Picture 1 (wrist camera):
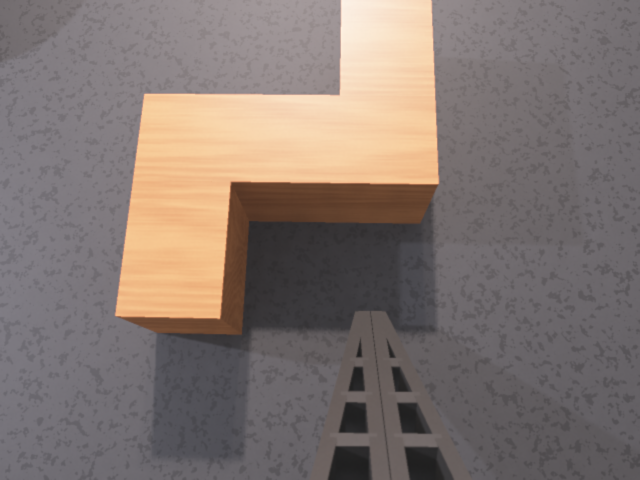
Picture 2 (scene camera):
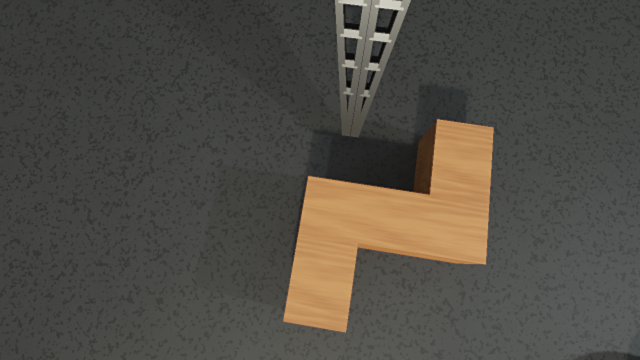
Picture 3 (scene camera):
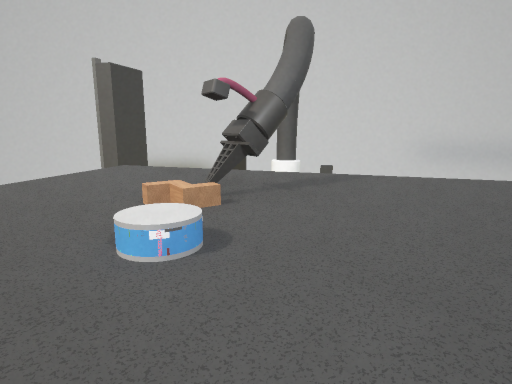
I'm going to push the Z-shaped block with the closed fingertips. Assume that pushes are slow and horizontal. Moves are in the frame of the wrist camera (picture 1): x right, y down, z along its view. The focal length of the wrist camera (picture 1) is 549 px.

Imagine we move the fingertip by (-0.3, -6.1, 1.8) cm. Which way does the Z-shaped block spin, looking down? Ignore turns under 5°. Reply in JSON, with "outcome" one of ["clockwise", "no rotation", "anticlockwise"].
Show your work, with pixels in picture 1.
The push goes from (370, 320) to (355, 121).
In picture 1, it goes mostly up.
The center of mass is at (291, 162). Projected to the push's height, it's at (293, 174).
The push's line passes right of the center of mass.
Pushing up, right of the center of mass, turns it counterclockwise.
Answer: {"outcome": "anticlockwise"}

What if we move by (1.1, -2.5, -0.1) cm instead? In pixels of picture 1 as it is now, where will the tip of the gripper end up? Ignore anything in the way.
(408, 231)
